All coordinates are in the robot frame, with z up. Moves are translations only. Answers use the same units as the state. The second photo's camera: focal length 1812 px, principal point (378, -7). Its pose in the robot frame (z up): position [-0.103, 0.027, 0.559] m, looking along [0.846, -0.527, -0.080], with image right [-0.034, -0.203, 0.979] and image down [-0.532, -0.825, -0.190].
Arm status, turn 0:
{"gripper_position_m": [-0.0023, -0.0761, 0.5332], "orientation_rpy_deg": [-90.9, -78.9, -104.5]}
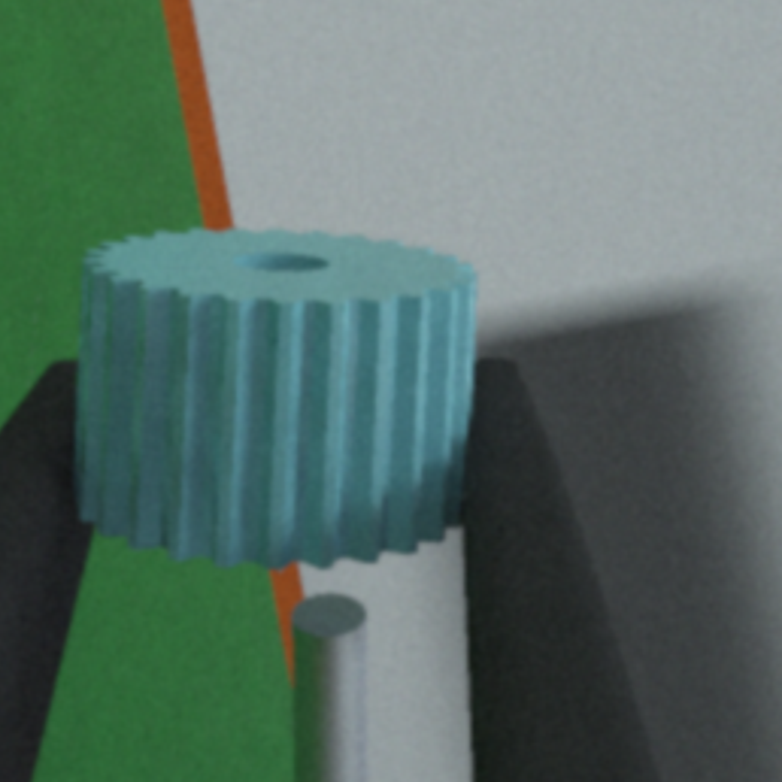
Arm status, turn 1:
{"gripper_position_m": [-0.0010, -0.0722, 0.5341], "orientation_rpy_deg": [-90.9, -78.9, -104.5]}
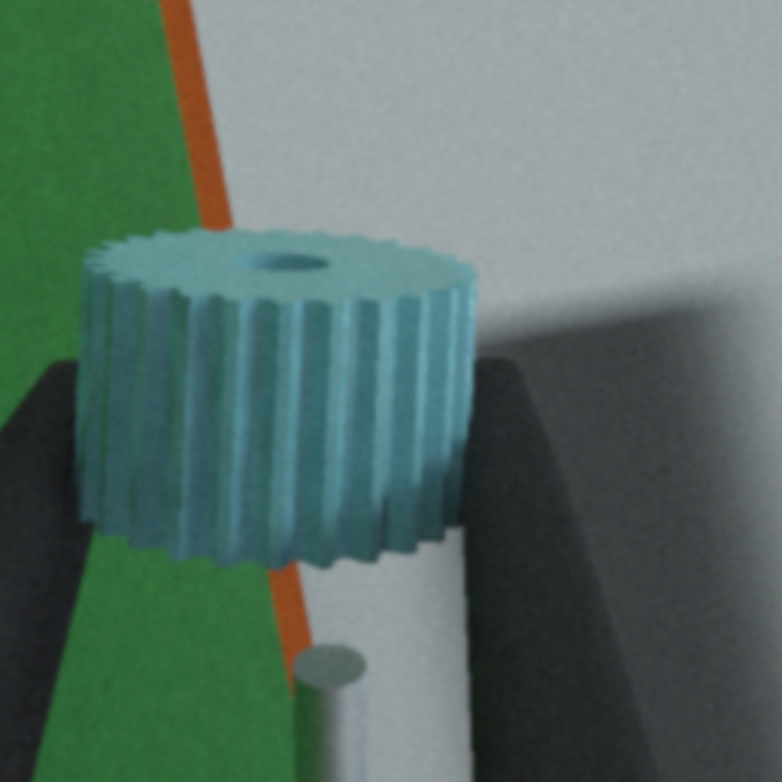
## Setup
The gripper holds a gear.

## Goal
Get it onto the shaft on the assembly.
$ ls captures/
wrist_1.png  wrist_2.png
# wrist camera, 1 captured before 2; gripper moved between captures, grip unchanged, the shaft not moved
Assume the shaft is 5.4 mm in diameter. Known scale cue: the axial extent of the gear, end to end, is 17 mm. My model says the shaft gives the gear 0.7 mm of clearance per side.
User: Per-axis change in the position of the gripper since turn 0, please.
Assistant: [0.0013, 0.0039, 0.0009]
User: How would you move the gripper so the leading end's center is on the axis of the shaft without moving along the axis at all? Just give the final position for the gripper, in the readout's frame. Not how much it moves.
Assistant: [-0.0012, -0.0730, 0.5381]
